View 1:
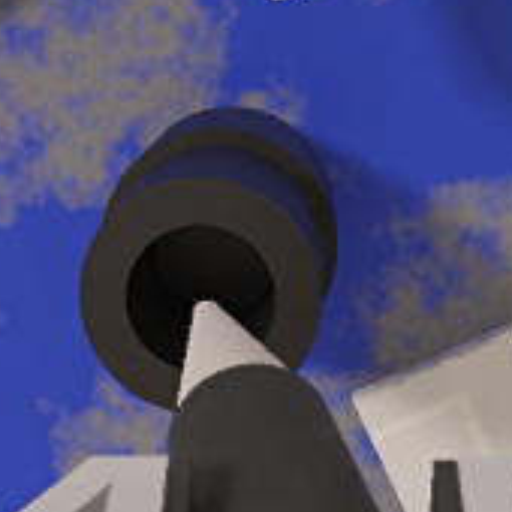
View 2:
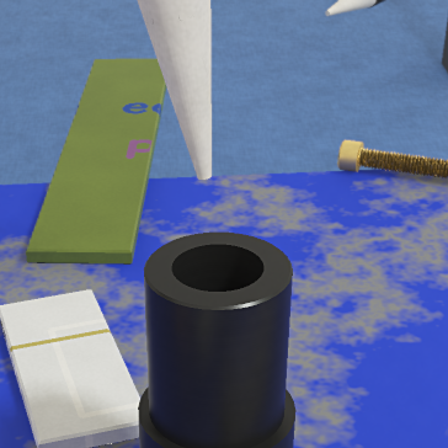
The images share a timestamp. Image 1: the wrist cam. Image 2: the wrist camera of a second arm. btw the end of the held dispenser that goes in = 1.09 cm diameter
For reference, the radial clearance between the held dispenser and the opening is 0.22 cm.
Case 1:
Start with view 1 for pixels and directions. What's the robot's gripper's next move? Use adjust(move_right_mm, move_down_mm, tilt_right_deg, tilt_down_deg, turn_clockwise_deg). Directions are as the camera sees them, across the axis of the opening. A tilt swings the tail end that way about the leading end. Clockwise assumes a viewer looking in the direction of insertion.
adjust(-1.9, 2.6, -10, -5, 0)
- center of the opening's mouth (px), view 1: [200, 299]
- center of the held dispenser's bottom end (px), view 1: [206, 312]
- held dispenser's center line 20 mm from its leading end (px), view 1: [234, 391]
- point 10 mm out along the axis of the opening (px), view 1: [193, 321]
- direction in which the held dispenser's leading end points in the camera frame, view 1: [-0.17, -0.35, 0.92]
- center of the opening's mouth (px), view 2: [217, 267]
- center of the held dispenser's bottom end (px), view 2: [204, 177]
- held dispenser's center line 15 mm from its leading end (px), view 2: [188, 81]
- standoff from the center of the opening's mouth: 17.6 mm
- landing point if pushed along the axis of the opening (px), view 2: [204, 274]
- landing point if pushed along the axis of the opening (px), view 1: [218, 274]
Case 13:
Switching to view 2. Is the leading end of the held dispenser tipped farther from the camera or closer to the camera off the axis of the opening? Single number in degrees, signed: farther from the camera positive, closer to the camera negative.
-6
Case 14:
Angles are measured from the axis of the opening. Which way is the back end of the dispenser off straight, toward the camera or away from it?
Away from the camera, by 6°.
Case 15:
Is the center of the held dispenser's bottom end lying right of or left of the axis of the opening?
left
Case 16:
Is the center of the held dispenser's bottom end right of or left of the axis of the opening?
left
